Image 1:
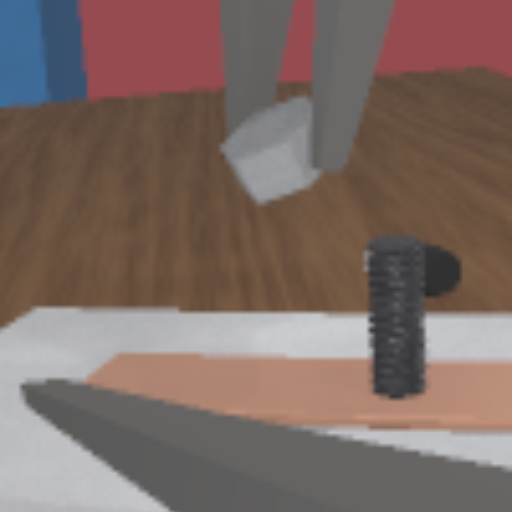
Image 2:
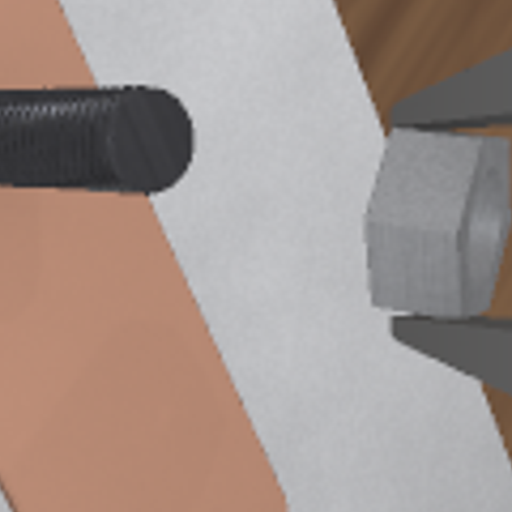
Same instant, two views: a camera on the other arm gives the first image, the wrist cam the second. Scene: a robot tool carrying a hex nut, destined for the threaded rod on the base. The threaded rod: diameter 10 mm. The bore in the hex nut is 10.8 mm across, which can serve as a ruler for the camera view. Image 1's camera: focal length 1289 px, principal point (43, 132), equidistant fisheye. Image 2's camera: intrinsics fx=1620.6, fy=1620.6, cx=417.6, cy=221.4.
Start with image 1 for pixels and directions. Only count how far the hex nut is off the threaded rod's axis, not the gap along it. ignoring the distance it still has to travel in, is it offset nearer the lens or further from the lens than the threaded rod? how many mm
nearer the lens, 8 mm
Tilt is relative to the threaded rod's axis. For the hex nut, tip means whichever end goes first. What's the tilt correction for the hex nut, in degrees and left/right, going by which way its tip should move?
23° left
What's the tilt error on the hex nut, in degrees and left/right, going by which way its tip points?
23° right
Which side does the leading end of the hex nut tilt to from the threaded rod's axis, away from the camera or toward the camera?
away
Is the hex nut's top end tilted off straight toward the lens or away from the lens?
Toward the lens, 16 degrees.
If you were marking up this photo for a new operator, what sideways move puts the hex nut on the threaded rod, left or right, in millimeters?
Right, 16 mm
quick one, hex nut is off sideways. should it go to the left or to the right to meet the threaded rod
to the right
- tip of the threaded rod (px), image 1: (393, 241)
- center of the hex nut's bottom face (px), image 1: (293, 170)
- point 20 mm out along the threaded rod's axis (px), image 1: (387, 123)
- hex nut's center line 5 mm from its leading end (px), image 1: (279, 145)
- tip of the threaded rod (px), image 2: (153, 140)
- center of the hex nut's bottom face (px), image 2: (396, 215)
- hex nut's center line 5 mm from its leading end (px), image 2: (448, 222)
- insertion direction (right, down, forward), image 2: [-0.71, -0.05, 0.70]
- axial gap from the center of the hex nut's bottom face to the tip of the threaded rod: 15 mm
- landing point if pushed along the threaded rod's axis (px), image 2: (291, 208)
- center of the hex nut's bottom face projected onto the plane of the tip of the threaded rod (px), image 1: (298, 258)
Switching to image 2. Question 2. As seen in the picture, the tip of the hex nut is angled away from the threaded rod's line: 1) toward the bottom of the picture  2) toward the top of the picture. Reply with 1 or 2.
2
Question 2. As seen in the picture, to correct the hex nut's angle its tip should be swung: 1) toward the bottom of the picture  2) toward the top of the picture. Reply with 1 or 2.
1
